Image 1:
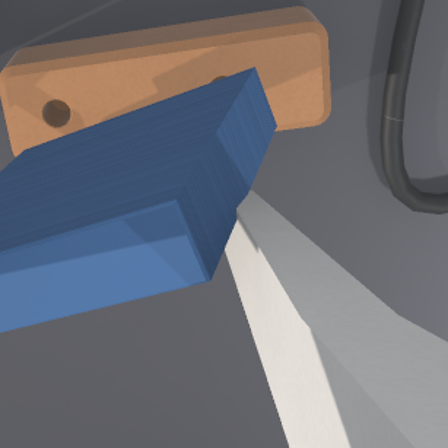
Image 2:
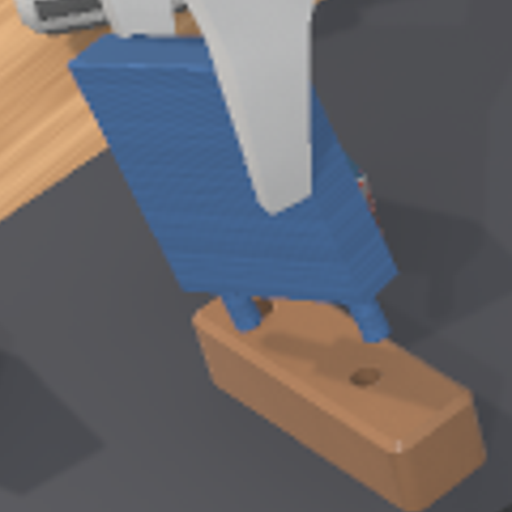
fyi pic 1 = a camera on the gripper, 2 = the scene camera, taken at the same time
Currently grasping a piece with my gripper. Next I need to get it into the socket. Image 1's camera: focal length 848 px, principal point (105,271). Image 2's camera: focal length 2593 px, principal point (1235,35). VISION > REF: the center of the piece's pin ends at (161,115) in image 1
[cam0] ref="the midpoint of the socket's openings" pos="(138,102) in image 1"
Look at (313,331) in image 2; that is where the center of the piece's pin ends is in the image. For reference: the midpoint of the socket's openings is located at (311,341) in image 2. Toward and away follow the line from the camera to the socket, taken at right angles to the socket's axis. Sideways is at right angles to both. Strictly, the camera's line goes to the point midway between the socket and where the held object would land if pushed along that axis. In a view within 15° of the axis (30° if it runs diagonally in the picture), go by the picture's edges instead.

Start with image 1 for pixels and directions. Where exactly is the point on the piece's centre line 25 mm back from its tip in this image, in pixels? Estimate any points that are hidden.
(126,160)
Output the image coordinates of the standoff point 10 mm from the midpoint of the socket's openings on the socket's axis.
(136,115)
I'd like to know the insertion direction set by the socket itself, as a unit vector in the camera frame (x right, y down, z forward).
[0.07, -0.45, 0.89]
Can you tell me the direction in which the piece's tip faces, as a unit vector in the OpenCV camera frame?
[0.31, -0.47, 0.82]
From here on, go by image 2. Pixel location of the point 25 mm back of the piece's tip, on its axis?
(268,237)
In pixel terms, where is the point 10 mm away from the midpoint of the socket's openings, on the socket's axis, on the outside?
(302,308)
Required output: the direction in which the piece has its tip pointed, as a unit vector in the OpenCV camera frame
[0.20, 0.84, 0.50]
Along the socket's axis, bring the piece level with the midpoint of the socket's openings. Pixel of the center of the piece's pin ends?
(320,354)
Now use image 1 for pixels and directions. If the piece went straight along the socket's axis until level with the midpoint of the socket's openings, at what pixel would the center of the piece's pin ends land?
(161,106)
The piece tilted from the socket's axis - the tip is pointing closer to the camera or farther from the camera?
Closer
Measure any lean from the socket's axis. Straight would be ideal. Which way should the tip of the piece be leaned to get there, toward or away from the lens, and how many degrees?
Away from the lens, 4°
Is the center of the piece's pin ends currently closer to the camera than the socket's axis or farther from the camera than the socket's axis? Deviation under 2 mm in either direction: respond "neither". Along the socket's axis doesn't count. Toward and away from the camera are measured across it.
neither
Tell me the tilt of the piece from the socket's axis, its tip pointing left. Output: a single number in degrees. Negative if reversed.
-14
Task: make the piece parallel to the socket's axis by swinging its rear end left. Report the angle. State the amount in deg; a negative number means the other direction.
-14
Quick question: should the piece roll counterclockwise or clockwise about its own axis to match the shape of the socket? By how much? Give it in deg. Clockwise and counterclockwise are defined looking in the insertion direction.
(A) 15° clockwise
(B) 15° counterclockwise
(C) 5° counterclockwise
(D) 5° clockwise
A
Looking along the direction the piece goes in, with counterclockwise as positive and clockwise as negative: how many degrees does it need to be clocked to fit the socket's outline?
-15°
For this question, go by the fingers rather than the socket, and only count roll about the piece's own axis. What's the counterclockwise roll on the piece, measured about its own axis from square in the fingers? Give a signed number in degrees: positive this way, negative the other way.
25
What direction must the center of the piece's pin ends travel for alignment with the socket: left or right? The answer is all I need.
Left
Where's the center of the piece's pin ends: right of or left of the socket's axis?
Right
